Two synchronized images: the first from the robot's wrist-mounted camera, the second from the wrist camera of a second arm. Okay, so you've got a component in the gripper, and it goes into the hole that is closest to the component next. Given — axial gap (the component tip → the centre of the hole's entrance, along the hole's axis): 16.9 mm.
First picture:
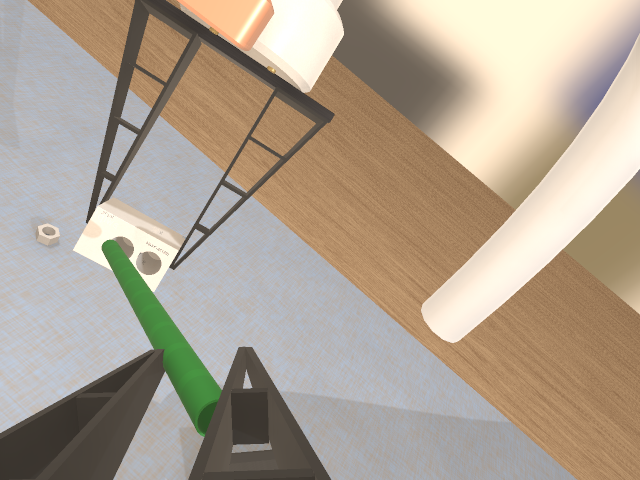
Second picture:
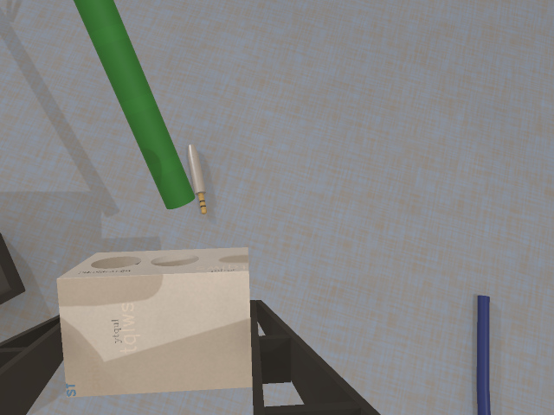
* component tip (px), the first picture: (110, 247)
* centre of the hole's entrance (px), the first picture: (120, 248)
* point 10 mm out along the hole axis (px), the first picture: (115, 253)
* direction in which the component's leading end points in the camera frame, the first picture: [-0.48, -0.18, 0.86]
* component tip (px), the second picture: (180, 202)
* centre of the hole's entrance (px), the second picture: (175, 260)
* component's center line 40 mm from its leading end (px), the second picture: (116, 52)
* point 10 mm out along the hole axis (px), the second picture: (173, 225)
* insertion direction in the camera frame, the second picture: [0.02, 0.99, 0.12]
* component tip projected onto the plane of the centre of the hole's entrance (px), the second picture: (183, 263)
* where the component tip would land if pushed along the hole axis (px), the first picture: (119, 239)
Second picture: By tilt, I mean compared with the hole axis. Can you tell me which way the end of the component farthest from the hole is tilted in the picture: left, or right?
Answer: Left
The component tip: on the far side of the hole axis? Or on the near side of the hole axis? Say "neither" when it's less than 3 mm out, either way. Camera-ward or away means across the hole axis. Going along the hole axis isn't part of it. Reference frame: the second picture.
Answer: near side
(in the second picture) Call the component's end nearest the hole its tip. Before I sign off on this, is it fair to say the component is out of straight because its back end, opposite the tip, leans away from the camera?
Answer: No
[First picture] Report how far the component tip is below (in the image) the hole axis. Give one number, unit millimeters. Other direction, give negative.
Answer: -5
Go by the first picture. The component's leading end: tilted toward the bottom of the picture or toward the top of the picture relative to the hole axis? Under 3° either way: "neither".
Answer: neither
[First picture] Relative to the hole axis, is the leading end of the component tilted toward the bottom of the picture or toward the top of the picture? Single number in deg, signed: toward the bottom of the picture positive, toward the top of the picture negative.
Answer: 1
